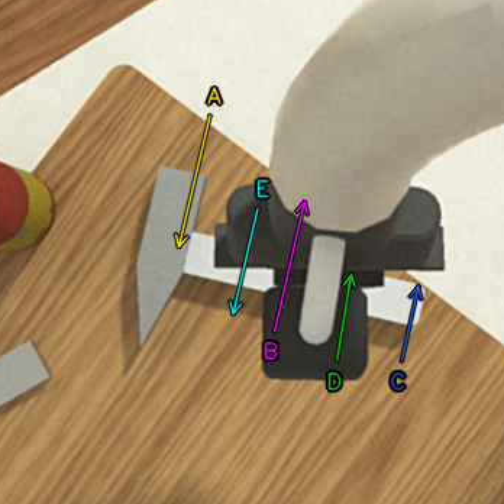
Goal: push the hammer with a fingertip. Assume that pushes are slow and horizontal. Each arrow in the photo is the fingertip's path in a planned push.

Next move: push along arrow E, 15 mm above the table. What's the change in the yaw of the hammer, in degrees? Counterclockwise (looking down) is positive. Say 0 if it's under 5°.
-44
